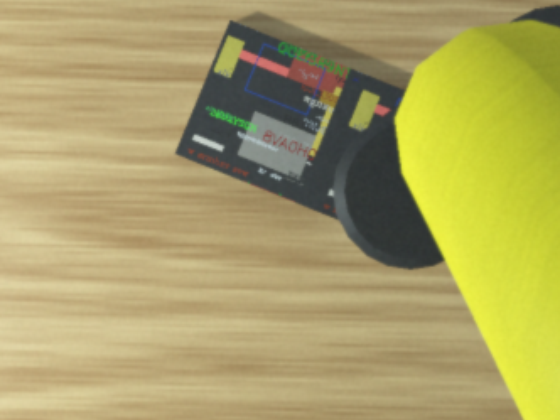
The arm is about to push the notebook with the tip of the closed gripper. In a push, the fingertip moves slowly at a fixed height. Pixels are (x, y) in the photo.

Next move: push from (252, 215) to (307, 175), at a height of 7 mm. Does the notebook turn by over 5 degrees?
Yes
